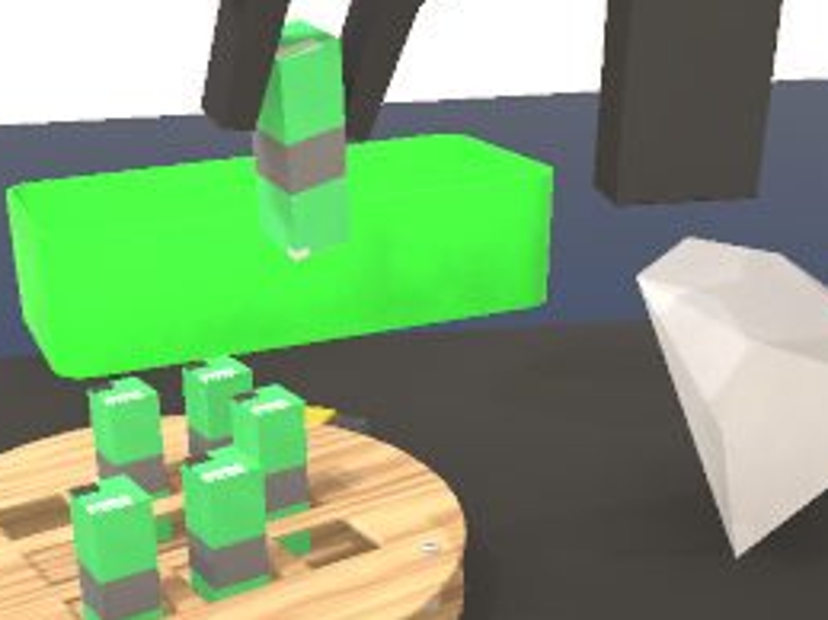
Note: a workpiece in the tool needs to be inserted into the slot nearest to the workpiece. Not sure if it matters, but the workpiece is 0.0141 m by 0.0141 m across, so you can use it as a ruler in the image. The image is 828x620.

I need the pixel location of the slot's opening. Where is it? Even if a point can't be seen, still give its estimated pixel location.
(327, 538)
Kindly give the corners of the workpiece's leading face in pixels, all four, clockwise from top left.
(265, 237), (314, 218), (347, 240), (297, 260)
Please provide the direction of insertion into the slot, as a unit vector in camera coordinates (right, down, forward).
[0.05, 0.88, 0.48]
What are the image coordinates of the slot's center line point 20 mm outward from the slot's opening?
(325, 465)
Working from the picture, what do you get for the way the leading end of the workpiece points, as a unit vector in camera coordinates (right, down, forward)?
[0.09, 0.73, 0.68]
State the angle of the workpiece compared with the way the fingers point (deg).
21°
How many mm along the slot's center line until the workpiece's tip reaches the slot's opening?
76.2 mm
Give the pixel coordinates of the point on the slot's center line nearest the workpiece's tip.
(319, 235)
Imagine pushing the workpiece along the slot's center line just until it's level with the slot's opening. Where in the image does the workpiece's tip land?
(316, 543)
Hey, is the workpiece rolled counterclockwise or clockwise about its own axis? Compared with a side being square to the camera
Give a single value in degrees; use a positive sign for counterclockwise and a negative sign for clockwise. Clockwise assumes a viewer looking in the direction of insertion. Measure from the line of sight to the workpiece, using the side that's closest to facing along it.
+31
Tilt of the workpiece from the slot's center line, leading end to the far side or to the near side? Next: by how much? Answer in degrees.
Far side, 14°
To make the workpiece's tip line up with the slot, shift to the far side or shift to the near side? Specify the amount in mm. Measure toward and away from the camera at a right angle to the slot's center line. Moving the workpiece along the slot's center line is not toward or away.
Far side, 2.4 mm
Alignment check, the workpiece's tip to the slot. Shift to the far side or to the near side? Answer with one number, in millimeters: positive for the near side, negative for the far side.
-2.4
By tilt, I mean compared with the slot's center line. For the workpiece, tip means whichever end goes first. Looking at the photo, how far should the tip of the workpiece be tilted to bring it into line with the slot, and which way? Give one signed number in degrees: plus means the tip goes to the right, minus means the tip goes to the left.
-2°
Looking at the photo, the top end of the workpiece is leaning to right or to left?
left
